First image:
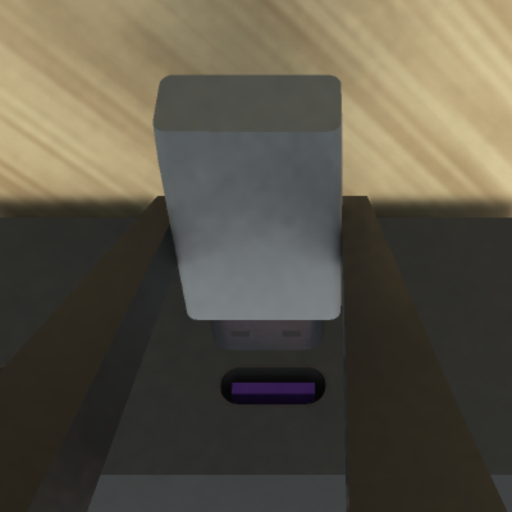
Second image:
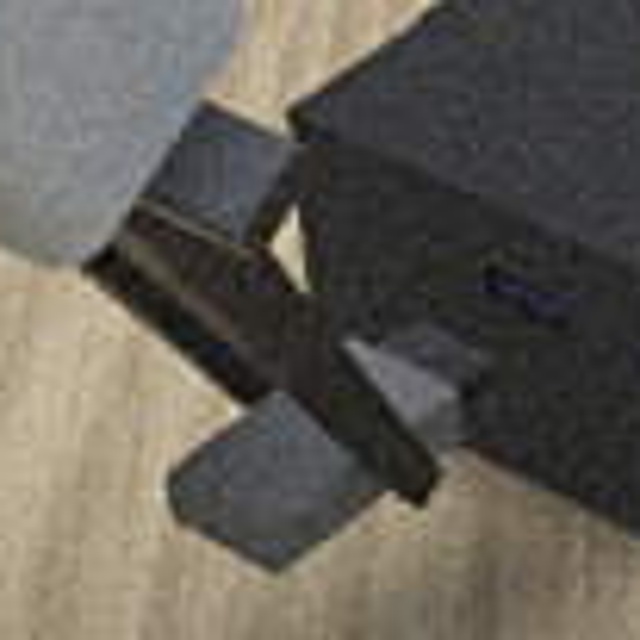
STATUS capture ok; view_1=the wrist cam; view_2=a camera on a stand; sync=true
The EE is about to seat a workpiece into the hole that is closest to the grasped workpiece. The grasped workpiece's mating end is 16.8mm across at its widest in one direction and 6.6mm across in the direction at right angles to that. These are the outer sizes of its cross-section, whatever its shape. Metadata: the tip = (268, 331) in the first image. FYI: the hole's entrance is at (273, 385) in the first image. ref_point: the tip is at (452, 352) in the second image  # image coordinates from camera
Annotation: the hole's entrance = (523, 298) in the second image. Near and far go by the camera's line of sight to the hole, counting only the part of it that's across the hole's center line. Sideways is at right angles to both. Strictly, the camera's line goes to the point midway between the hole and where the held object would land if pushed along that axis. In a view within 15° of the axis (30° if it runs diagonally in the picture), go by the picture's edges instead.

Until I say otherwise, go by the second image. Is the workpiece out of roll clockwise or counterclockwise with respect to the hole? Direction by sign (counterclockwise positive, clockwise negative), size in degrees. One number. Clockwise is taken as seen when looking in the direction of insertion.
0
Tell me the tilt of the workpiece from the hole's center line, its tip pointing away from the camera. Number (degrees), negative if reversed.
0
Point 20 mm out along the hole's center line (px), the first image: (267, 316)
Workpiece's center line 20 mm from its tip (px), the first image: (261, 250)
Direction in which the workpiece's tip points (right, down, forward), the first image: [0.00, 0.68, 0.74]
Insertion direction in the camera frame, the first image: [0.00, 0.68, 0.74]
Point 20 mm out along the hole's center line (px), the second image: (432, 366)
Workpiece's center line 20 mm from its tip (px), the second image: (358, 421)
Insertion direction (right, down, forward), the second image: [0.65, -0.50, 0.57]
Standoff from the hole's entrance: 15.8 mm
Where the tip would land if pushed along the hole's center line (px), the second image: (523, 299)
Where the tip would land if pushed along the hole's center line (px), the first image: (273, 385)
